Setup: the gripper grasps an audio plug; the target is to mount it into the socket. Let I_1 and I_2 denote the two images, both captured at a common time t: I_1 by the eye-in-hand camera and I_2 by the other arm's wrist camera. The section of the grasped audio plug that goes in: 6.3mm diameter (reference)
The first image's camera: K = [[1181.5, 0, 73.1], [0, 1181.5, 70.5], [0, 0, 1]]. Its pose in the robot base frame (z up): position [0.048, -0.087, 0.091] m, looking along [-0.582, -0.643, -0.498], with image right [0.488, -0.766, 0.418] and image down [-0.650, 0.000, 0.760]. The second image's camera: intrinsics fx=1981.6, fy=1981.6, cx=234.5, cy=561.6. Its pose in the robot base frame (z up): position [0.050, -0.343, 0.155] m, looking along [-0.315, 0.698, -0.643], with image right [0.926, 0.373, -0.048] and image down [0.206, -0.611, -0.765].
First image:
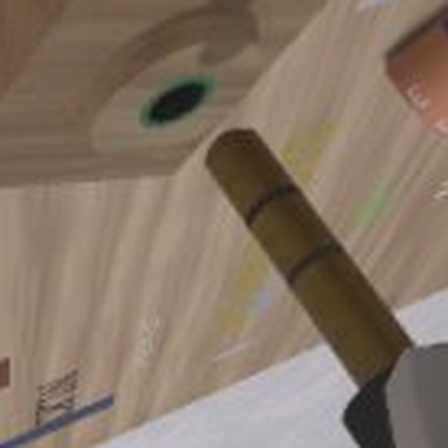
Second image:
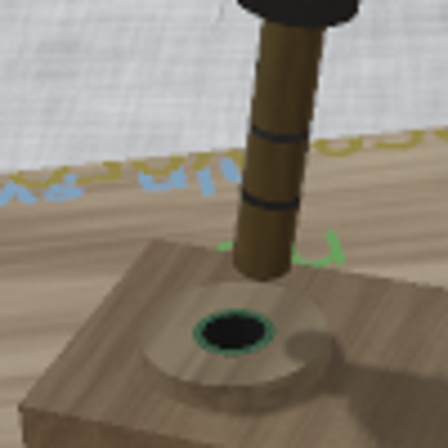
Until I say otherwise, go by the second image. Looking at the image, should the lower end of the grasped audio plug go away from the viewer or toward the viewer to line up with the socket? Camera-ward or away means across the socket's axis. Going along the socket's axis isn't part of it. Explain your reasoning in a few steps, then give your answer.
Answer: The second image: leading end at (260, 270), socket at (234, 332)
The first image: leading end at (227, 143), socket at (177, 102)
Let g be the gap along the axis, d the offset away from the second image's camera, and s the offset to the right in the second image
s ≈ 3.2 mm
In the second image it looks 6.3 mm out along the axis: 0.83 g + 0.55 d = 6.3
In the first image it looks 2.2 mm across the axis (right is positive): -0.88 d + 0.48 s = 2.2
Solving: g = 8.1 mm, d = -0.8 mm
Final answer: Away
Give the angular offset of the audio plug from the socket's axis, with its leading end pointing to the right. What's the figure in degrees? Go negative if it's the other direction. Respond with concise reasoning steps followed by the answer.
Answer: Leading end at (260, 270)
20 mm back along its center line: (284, 97)
If it were straight, that would be at (252, 98)
The difference has a component of 31.8 px to the right
At about 10.04 px/mm, that's 31.8 / 10.04 = 3.2 mm
Its tail end leans asin(3.2 / 20) = 9° that way, so its leading end points to the left
Final answer: -9
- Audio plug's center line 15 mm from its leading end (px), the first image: (306, 254)
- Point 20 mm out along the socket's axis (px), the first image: (270, 258)
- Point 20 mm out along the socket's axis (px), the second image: (224, 168)
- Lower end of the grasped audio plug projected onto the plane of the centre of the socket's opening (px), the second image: (263, 334)
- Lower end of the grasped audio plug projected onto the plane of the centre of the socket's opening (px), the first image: (190, 83)
